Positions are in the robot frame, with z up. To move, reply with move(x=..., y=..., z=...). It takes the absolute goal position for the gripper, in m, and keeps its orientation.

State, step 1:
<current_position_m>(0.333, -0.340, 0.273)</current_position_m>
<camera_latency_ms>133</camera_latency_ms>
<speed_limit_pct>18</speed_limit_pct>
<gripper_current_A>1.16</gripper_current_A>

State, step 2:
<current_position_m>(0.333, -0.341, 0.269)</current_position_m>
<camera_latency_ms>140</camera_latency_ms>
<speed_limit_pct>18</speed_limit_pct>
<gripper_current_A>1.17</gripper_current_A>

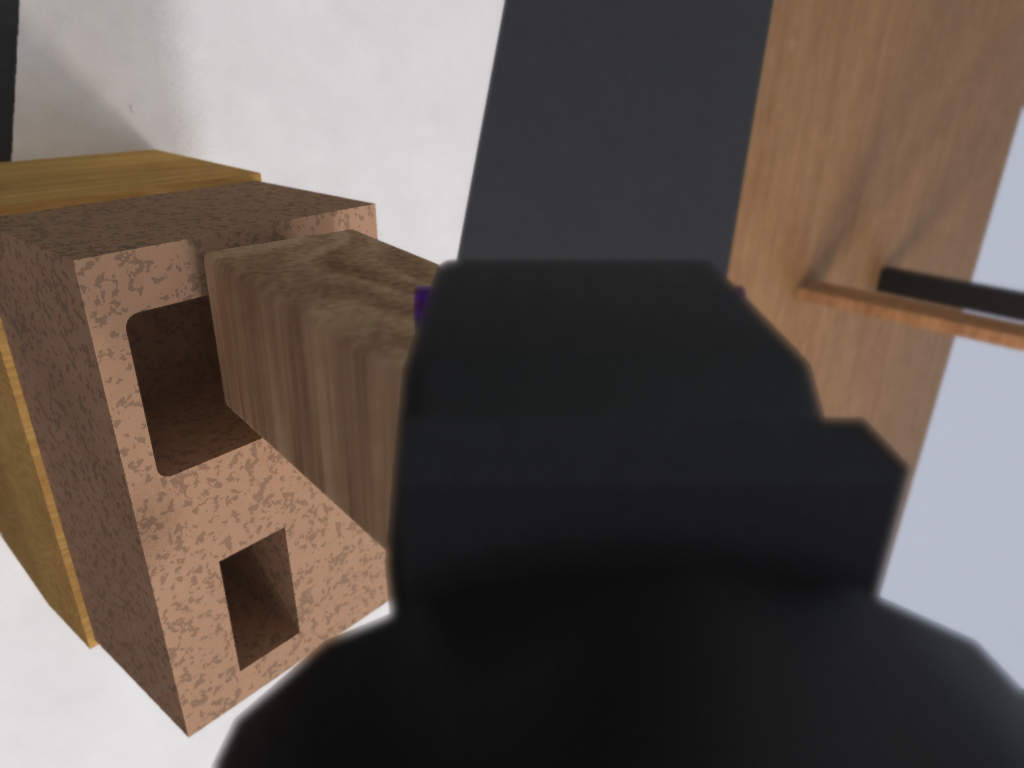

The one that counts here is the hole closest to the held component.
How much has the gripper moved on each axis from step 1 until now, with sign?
(0.000, -0.001, -0.004)
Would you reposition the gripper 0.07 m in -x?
move(x=0.263, y=-0.341, z=0.269)
